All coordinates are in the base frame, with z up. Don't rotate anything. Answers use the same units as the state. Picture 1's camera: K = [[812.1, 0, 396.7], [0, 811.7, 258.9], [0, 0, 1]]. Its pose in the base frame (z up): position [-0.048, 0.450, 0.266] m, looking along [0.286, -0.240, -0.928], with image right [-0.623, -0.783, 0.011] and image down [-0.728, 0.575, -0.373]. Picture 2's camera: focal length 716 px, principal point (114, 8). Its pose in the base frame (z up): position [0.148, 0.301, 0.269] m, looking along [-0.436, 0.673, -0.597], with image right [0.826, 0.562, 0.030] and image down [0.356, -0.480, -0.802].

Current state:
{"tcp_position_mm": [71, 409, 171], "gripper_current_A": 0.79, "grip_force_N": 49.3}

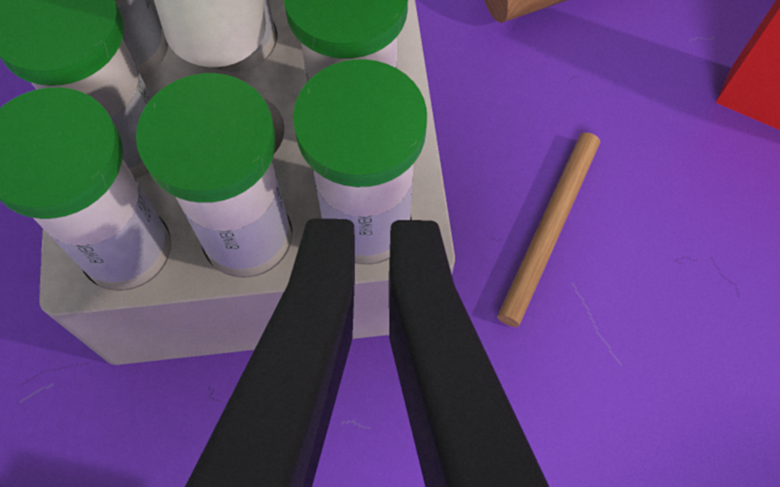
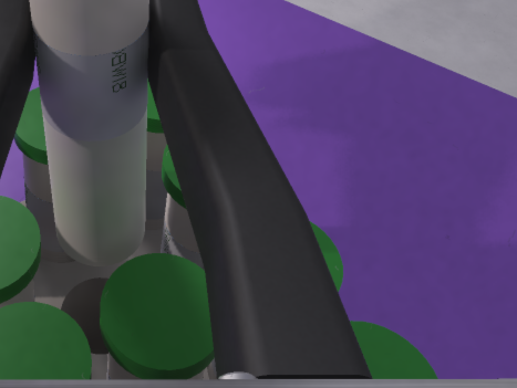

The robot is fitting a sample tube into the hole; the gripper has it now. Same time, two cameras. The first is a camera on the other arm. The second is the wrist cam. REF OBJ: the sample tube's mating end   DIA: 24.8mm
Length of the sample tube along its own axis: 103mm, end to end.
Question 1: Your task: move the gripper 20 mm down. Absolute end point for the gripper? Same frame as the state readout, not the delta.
[71, 409, 151]
